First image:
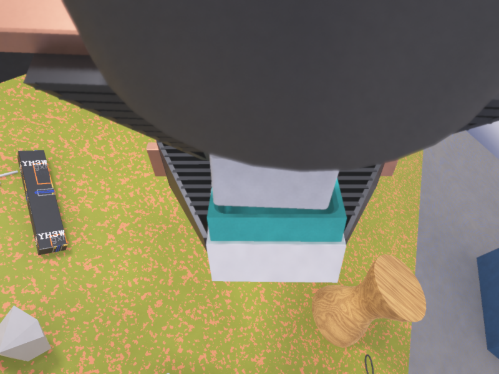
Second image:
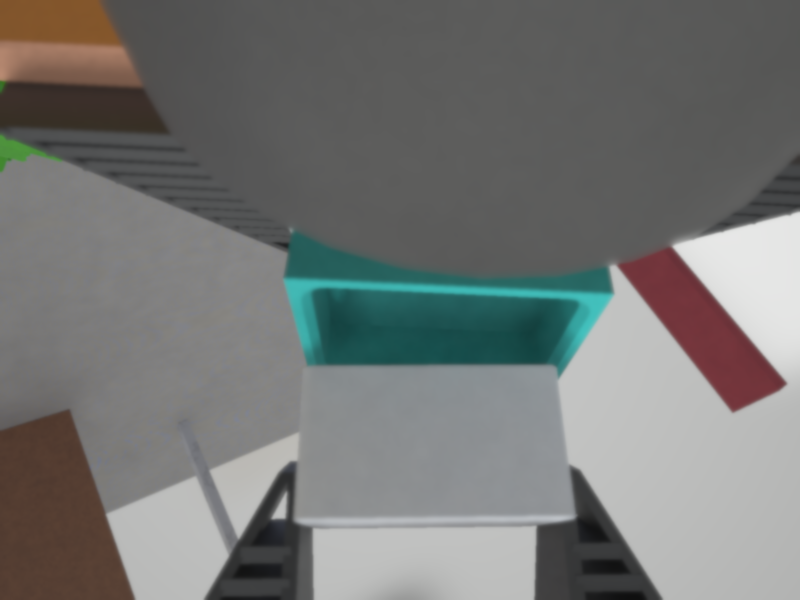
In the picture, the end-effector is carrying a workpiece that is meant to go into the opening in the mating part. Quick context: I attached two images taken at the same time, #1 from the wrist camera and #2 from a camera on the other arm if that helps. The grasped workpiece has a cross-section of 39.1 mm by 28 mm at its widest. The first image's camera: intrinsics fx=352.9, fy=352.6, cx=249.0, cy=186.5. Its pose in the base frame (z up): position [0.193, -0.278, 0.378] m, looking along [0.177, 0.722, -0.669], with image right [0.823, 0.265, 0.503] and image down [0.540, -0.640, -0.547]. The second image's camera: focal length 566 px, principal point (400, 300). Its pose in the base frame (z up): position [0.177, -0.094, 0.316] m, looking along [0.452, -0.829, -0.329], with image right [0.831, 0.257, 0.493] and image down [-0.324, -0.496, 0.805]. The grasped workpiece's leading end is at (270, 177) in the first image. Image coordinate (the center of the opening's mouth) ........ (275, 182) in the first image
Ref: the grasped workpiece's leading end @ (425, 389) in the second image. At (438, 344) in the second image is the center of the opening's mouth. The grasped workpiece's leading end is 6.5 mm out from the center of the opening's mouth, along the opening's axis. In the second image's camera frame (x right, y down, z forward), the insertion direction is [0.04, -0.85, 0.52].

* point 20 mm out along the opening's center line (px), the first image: (276, 139)
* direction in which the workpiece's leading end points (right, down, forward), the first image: [-0.02, 0.66, 0.75]
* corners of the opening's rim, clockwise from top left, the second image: (307, 291), (586, 304), (538, 385), (325, 375)
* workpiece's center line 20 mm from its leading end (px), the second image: (428, 512)
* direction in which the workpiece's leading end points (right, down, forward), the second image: [-0.01, -0.91, 0.41]
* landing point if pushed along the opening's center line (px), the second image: (425, 355)
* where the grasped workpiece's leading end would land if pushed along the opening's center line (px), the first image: (270, 190)

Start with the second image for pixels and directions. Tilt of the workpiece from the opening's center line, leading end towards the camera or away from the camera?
towards

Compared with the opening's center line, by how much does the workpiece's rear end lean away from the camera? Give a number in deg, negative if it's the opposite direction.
+7

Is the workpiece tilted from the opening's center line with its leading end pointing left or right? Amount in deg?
left, 3°

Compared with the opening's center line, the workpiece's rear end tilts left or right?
right

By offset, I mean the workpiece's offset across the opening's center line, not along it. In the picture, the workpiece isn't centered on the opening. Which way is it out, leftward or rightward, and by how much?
Leftward, 2 mm

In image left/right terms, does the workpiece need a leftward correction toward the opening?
No

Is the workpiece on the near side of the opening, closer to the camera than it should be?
No

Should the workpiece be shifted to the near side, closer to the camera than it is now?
Yes

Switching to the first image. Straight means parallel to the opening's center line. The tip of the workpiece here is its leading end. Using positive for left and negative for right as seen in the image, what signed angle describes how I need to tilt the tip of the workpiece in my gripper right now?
-3°

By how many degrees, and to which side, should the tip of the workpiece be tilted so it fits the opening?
3° to the right
